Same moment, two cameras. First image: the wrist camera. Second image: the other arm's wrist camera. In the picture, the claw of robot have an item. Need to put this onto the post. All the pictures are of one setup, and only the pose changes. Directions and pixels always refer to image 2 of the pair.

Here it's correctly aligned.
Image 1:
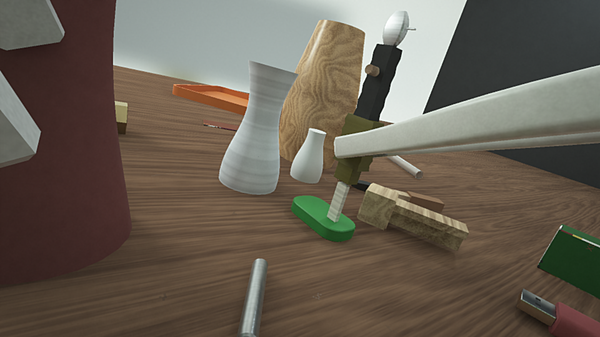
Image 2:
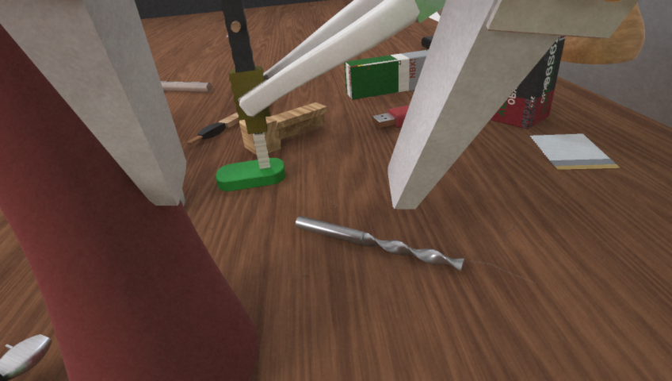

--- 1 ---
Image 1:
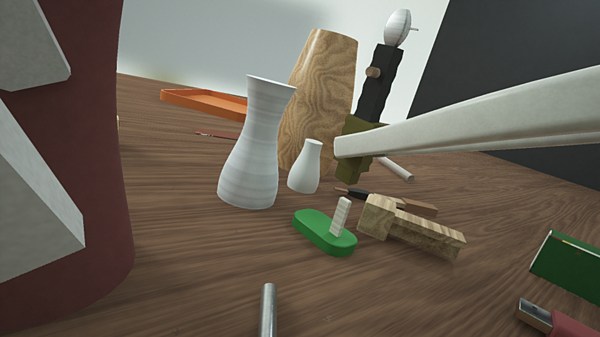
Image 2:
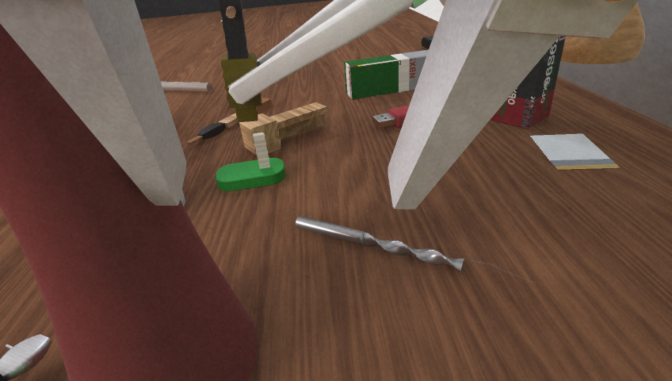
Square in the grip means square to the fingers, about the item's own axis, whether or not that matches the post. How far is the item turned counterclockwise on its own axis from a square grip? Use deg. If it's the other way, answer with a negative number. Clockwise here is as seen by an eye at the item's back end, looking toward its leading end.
3
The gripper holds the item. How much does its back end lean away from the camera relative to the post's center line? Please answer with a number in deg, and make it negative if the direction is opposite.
-4
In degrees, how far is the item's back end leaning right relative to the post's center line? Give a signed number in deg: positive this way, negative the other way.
3
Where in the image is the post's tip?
(258, 133)
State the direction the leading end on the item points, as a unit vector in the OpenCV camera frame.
[0.01, 0.82, 0.57]

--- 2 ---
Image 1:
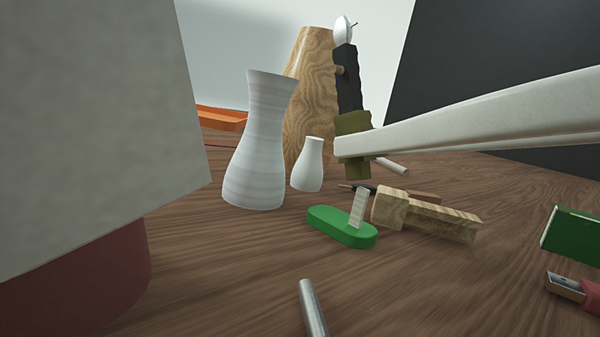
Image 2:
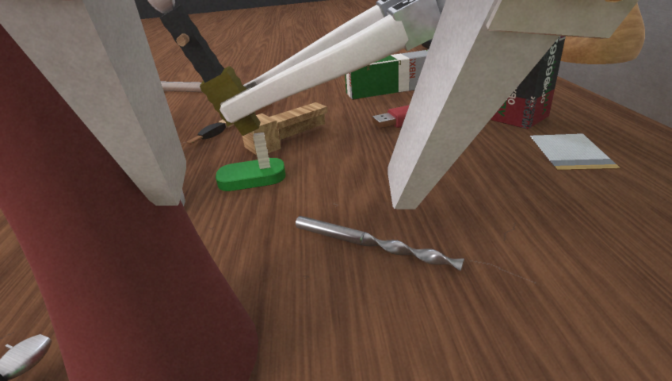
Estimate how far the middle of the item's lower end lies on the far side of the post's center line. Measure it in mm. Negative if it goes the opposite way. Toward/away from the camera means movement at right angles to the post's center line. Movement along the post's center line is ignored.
-1.6
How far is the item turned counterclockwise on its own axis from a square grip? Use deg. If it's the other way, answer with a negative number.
-3
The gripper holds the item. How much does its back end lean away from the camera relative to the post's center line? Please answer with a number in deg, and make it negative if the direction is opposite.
0
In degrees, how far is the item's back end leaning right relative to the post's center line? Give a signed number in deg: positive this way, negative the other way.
-22
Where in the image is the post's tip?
(258, 133)
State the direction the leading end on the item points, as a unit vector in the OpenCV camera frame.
[0.44, 0.72, 0.54]

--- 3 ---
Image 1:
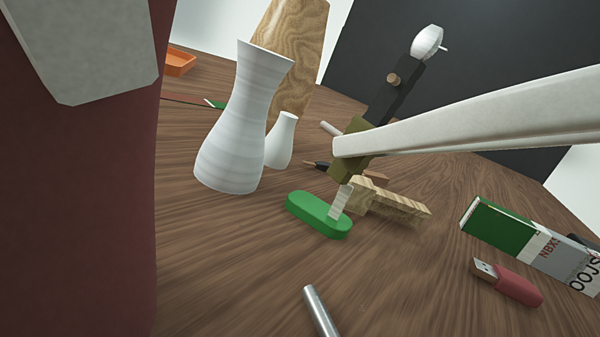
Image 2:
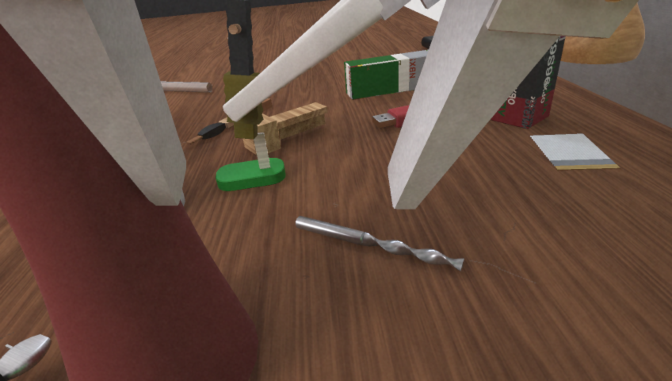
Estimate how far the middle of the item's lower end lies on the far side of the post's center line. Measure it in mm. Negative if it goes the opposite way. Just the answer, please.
-3.7
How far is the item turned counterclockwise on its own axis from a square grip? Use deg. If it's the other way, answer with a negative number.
6
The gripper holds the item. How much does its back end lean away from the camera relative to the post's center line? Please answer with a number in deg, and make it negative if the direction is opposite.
2
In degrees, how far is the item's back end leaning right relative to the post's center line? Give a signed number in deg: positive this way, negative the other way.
8
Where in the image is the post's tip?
(258, 133)
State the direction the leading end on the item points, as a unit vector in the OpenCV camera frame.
[-0.05, 0.89, 0.46]

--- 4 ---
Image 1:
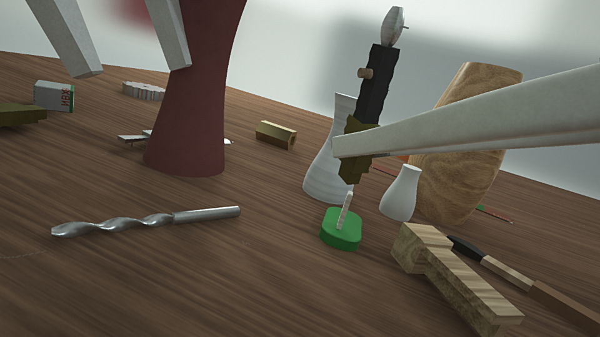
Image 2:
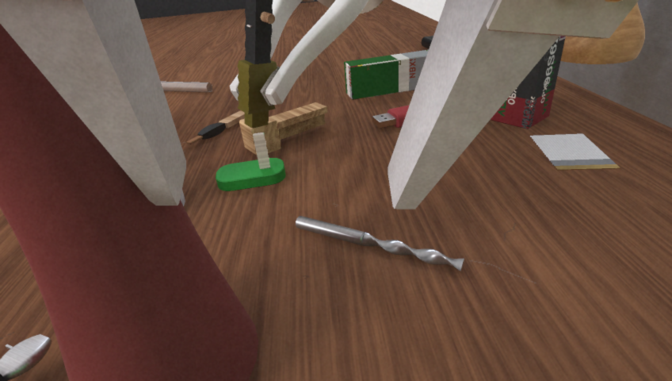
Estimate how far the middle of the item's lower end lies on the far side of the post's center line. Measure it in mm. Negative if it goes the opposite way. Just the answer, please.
-3.3
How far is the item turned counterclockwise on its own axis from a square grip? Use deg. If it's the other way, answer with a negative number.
-16
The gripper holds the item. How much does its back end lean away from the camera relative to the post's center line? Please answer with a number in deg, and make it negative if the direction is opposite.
-3
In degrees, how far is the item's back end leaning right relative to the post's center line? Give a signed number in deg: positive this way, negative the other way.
12
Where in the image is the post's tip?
(258, 133)
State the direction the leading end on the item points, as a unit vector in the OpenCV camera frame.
[-0.13, 0.84, 0.52]
